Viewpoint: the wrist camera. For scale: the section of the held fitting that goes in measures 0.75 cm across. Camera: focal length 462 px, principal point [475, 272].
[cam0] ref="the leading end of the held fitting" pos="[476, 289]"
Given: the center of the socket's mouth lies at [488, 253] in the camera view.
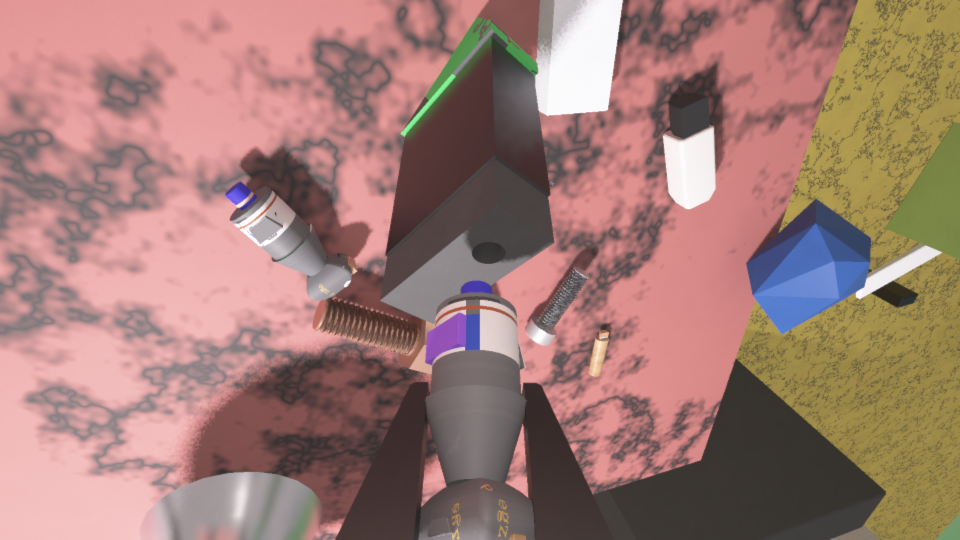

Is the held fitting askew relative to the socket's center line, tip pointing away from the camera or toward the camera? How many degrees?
Toward, 1°
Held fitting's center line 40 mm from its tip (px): [475, 469]
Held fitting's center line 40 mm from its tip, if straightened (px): [475, 469]
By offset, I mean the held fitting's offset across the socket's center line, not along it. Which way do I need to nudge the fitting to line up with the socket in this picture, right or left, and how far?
Right, 3.0 mm
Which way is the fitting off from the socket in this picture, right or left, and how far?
Left, 3.0 mm
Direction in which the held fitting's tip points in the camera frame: [0.01, -0.79, 0.61]
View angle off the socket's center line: 49°
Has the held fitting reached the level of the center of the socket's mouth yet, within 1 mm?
No
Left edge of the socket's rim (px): [471, 253]
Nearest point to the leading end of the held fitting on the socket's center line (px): [489, 290]
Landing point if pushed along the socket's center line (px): [476, 252]
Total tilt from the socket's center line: 1°
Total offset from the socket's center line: 3.0 mm
